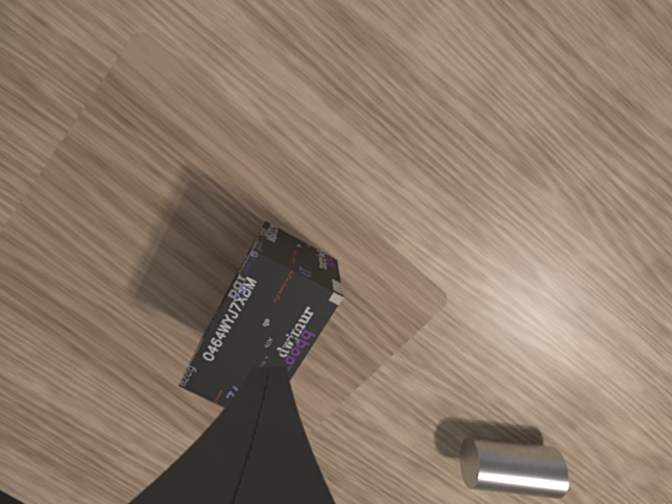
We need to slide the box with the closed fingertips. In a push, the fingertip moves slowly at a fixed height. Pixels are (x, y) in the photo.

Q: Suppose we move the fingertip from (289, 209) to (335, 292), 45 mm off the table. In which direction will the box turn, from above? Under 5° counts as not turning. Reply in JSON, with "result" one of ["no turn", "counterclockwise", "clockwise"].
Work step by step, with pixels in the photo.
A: In the photo, it goes mostly down.
The center of mass is at (263, 318). Projected to the push's height, it's at (262, 324).
The push's line passes right of the center of mass.
Pushing down, right of the center of mass, turns it clockwise.
Answer: {"result": "clockwise"}
